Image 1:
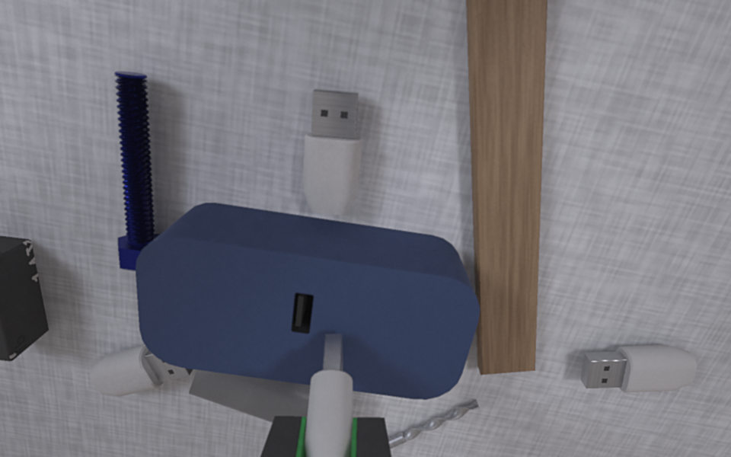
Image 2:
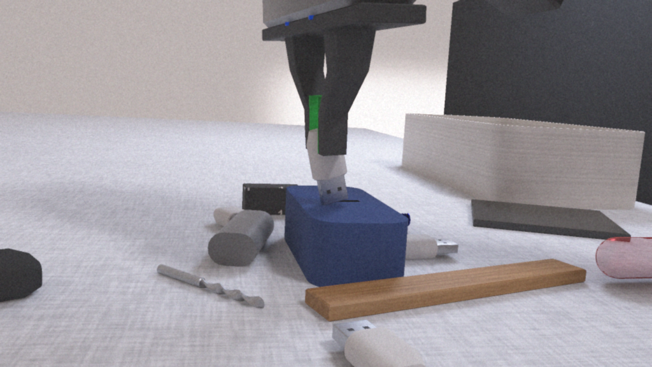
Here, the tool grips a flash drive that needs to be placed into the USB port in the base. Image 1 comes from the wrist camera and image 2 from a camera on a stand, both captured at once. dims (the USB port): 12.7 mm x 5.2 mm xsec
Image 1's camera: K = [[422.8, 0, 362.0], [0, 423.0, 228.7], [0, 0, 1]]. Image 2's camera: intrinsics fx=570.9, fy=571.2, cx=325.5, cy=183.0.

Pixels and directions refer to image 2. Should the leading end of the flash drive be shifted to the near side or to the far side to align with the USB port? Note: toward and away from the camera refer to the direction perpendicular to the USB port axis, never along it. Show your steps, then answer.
Image 2: tip at (334, 201), USB port at (346, 200)
Image 1: tip at (334, 347), USB port at (302, 313)
Let g be the gap along the axis, d the offset away from image 2's camera, and s the offset to the right in image 2
s ≈ -5.6 mm
In image 2 it looks -0.4 mm out along the axis: 0.98 g + 0.18 d = -0.4
In image 1 it looks 10.9 mm across the axis (right is positive): -0.99 d + 0.11 s = 10.9
Solving: g = 1.7 mm, d = -11.6 mm
Answer: Far side
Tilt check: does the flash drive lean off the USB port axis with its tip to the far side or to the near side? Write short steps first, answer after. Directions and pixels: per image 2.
If it were straight, the flash drive would be seen about 80° from end-on
It's seen about 72° from end-on
Its back end leans 80 - 72 = 8° to the near side, so its tip points to the far side
Answer: Far side
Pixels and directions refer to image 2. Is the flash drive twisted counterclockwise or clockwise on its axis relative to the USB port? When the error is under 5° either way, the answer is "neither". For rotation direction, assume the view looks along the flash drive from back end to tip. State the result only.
Counterclockwise
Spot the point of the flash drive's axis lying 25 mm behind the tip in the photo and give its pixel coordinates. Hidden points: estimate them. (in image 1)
(329, 439)
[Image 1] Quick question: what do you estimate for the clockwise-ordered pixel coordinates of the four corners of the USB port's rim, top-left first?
(294, 292), (314, 294), (309, 334), (290, 331)
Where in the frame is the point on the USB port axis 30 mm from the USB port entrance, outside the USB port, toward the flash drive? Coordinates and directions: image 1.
(278, 397)
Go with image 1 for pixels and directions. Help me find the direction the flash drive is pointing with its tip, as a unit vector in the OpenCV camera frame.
[-0.01, -0.60, 0.80]
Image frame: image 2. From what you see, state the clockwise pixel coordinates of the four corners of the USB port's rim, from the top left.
(332, 199), (358, 200), (360, 202), (334, 201)
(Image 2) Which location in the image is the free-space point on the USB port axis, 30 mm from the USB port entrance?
(350, 137)
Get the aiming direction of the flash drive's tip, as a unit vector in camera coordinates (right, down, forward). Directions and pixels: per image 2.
[0.17, 0.95, 0.27]
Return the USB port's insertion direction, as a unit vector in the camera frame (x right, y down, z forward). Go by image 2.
[-0.05, 0.99, 0.15]
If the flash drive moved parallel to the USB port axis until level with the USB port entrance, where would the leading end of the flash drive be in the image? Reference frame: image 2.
(334, 204)
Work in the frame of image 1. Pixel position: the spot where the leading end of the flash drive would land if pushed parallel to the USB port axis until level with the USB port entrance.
(334, 343)
